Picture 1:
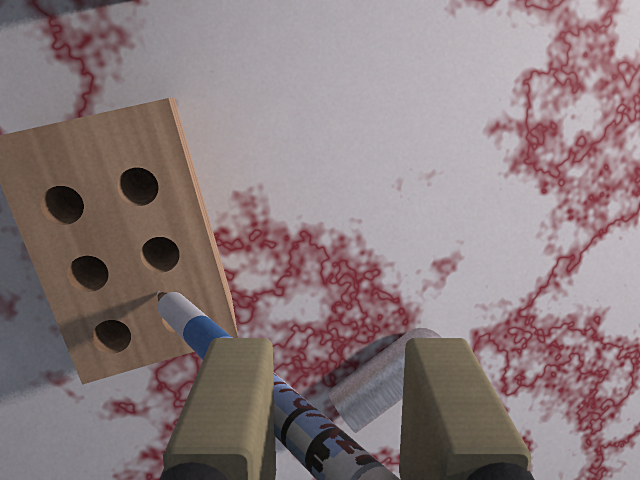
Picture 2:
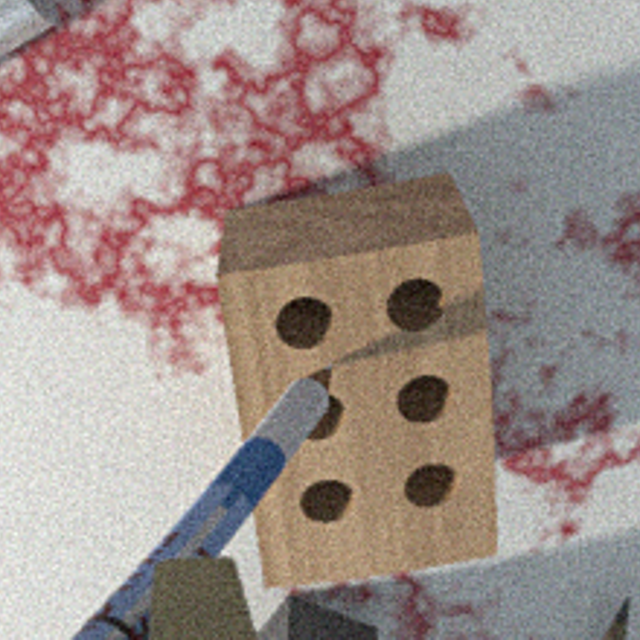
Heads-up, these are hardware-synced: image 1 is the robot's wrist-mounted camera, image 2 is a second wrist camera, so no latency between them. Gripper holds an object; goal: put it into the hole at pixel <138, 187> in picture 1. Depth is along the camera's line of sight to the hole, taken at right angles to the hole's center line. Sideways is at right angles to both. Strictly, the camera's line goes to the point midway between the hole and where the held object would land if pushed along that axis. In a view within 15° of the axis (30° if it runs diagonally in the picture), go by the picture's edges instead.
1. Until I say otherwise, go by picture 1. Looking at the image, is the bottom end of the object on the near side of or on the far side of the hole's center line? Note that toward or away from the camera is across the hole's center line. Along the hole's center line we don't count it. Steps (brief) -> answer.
Picture 1: leading end at (158, 292), hole at (138, 187)
Picture 2: leading end at (331, 365), hole at (327, 501)
Let g be the gap along the axis, d the offset away from picture 1's camera, and s the offset to the right in picture 1
s ≈ 13.5 mm
In picture 1 it looks 21.5 mm out along the axis: 0.2 g + 0.95 d - 0.23 s = 21.5
In picture 2 it looks -23.7 mm out along the axis: 0.57 g - 0.7 d - 0.42 s = -23.7
Solving: g = 0.1 mm, d = 25.9 mm
=> far side
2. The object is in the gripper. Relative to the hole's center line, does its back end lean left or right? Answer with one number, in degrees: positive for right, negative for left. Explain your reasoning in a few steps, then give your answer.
Leading end at (158, 292)
50 mm back along its center line: (233, 363)
If it were straight, that would be at (138, 391)
The difference has a component of 83.1 px right
At about 5.37 px/mm, that's 83.1 / 5.37 = 15.5 mm
Its back end leans asin(15.5 / 50) = 18° that way, so its leading end points left
=> 18
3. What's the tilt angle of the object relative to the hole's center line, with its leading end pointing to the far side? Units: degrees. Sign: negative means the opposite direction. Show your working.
Leading end at (158, 292)
50 mm back along its center line: (233, 363)
If it were straight, that would be at (138, 391)
The difference has a component of 40.5 px to the near side
At about 4.96 px/mm, that's 40.5 / 4.96 = 8.2 mm
Its back end leans asin(8.2 / 50) = 9° that way, so its leading end points to the far side
=> 9
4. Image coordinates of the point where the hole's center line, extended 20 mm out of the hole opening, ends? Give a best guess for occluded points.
(128, 202)
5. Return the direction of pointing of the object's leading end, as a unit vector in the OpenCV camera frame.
[-0.54, -0.19, 0.82]
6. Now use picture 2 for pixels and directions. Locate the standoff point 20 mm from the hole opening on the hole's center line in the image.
(329, 567)
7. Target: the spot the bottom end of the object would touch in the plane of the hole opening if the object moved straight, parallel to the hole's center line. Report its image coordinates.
(331, 364)
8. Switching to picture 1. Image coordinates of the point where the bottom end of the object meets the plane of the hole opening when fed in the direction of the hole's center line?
(158, 292)
